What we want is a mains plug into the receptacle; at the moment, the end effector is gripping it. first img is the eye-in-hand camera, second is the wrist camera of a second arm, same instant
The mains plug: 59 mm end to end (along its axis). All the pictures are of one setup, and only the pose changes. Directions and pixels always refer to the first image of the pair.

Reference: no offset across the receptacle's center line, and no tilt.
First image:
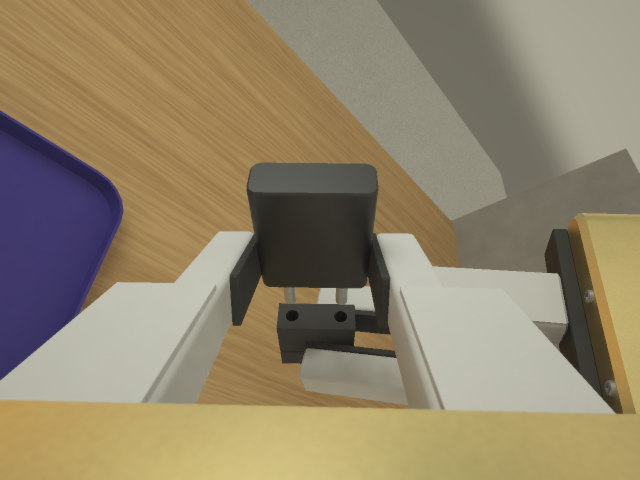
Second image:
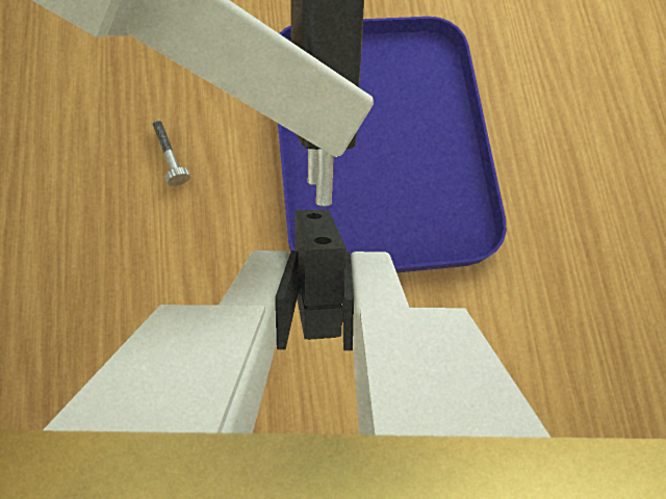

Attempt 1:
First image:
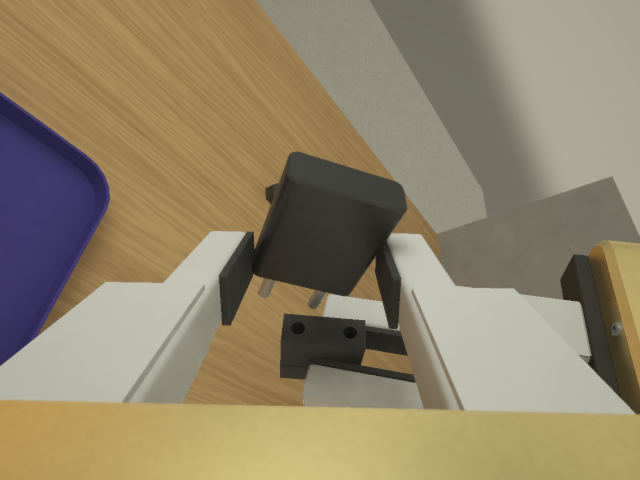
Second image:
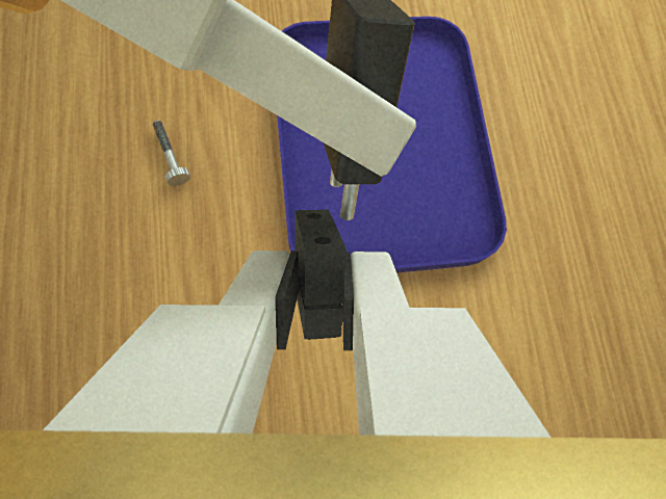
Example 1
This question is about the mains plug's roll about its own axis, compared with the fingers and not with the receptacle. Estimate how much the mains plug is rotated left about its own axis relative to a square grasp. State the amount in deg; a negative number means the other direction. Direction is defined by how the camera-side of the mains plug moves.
0
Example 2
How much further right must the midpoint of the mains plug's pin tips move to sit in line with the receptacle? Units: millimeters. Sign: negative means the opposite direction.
14.1
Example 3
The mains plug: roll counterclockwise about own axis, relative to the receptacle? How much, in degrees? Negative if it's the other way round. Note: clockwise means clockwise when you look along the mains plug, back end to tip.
1
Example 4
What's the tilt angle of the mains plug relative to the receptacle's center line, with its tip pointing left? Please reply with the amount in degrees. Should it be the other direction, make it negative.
15
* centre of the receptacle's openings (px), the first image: (324, 330)
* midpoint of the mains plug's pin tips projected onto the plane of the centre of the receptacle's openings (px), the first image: (288, 305)
